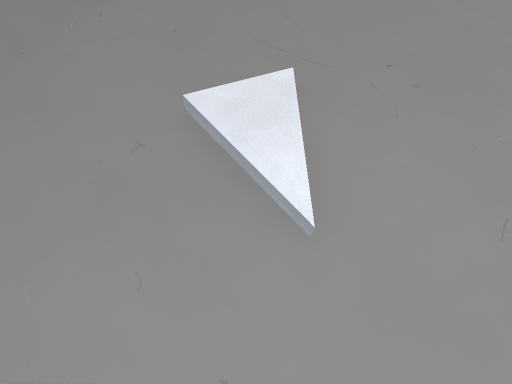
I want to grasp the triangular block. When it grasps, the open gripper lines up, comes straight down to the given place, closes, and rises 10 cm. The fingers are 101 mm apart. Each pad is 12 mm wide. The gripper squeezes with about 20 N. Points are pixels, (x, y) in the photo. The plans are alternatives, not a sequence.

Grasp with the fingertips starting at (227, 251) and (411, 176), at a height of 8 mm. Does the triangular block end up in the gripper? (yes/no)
yes

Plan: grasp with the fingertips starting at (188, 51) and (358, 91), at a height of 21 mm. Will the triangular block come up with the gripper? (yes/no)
no

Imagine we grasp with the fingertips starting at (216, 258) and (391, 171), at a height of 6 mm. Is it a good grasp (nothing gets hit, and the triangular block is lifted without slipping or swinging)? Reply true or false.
true

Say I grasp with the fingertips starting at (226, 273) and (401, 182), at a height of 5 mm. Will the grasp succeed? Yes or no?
Yes

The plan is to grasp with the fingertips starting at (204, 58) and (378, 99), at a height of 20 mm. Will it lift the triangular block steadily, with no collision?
No

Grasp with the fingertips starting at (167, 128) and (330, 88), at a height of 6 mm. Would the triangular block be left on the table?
No
